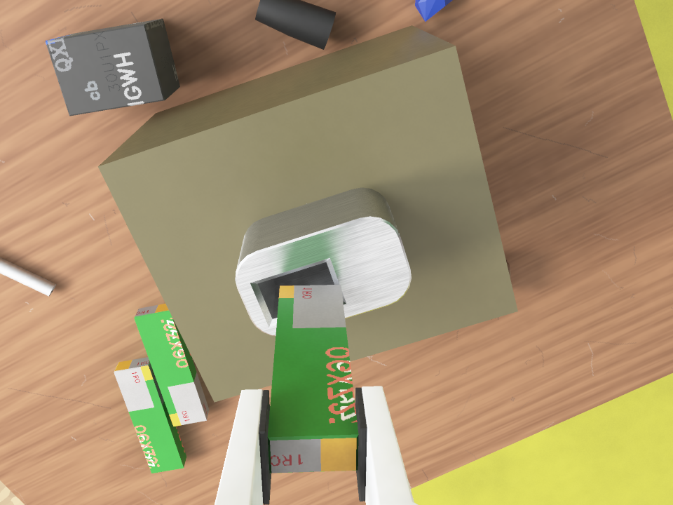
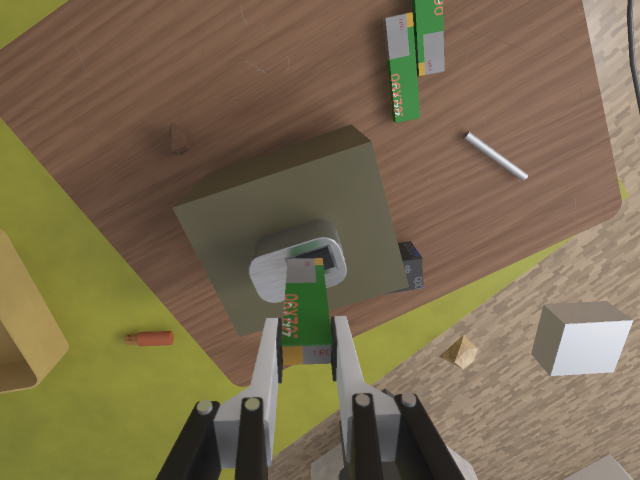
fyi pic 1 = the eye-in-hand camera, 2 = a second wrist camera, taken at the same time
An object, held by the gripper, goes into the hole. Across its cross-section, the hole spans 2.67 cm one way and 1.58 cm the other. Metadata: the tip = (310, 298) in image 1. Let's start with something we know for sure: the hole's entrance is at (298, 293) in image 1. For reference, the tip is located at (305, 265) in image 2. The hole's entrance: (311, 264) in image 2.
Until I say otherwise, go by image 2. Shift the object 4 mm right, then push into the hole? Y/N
No. Turn the object 17.9° counterclockwise, as seen from its back end. Then make that move, and push it straight in.

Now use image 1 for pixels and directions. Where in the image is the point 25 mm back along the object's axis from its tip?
(311, 333)

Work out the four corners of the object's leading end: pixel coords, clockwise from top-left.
(281, 286), (339, 285), (339, 309), (282, 311)

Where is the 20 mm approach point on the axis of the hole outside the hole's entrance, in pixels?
(298, 320)

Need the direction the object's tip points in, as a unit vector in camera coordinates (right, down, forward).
[-0.05, -0.40, 0.92]

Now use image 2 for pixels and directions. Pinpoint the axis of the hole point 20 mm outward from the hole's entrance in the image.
(312, 279)

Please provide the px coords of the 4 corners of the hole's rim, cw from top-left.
(288, 259), (327, 247), (335, 268), (296, 280)

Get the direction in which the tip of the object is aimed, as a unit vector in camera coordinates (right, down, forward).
[-0.05, -0.40, 0.92]

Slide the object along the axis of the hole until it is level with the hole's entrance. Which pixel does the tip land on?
(305, 263)

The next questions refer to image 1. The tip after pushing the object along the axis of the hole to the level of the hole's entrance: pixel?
(310, 294)
